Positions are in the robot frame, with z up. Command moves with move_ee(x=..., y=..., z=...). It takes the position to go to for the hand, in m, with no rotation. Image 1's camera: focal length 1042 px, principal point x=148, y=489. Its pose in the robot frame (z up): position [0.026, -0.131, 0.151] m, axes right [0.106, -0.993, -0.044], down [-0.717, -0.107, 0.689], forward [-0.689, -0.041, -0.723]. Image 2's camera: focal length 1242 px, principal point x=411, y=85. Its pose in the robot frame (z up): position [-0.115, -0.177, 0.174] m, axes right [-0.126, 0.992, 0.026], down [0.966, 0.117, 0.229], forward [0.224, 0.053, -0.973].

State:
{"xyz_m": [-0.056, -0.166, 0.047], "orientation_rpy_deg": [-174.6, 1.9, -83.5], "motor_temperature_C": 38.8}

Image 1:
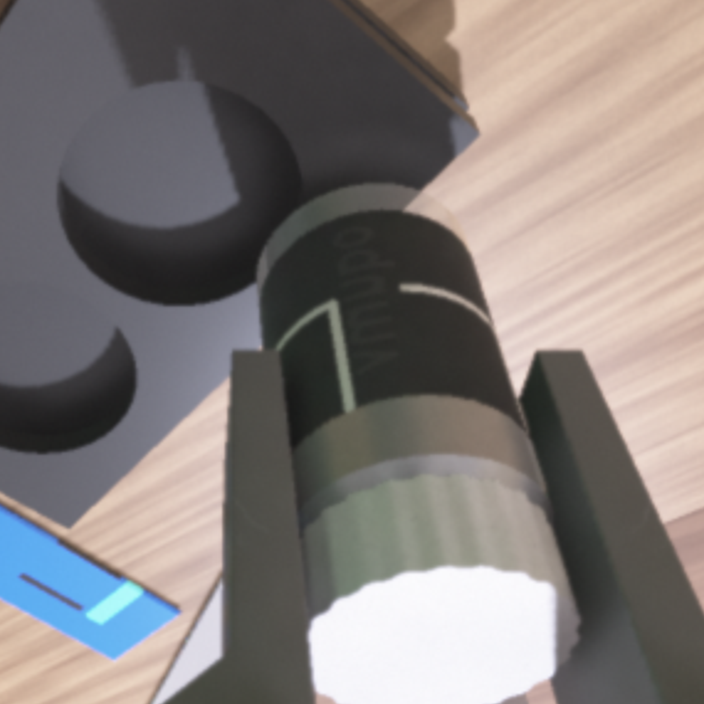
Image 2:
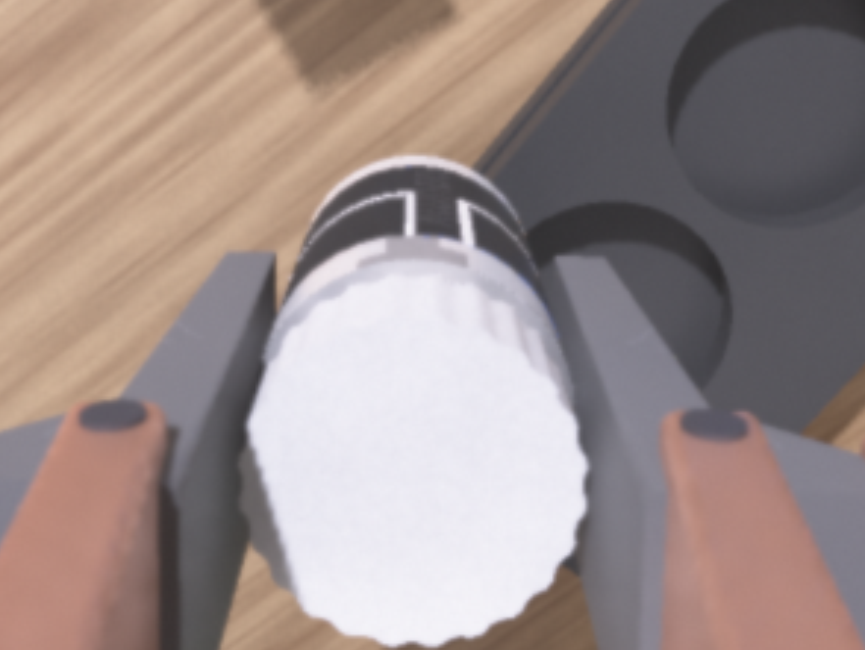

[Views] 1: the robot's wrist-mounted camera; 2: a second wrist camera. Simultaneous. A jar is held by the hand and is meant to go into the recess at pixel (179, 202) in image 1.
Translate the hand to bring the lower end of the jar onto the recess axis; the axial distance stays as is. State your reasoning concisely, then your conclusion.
Now at [-0.056, -0.166, 0.047]
Move by [0.006, 0.028, 0.000]
x: -0.056 + 0.006 = -0.050
y: -0.166 + 0.028 = -0.138
z: 0.047 + 0.000 = 0.047
=> move_ee(x=-0.050, y=-0.138, z=0.047)

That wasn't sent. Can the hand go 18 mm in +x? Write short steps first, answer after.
Now at [-0.056, -0.166, 0.047]
Move by [0.018, 0.000, 0.000]
x: -0.056 + 0.018 = -0.038
y: -0.166 + 0.000 = -0.166
z: 0.047 + 0.000 = 0.047
=> move_ee(x=-0.038, y=-0.166, z=0.047)

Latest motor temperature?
38.8 C
